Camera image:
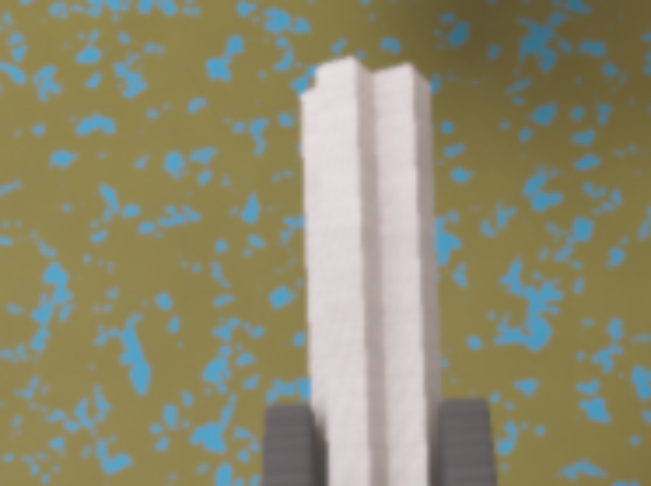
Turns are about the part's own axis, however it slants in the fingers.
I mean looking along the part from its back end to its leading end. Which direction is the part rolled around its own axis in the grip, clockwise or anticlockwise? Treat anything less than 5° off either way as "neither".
Anticlockwise
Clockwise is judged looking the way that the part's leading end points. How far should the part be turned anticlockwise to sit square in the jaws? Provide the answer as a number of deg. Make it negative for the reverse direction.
-26.7
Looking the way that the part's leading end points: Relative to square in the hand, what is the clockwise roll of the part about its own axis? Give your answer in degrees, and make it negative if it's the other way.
-26.7
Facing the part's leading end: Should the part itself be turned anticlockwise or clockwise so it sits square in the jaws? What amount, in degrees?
Anticlockwise, 26.7°
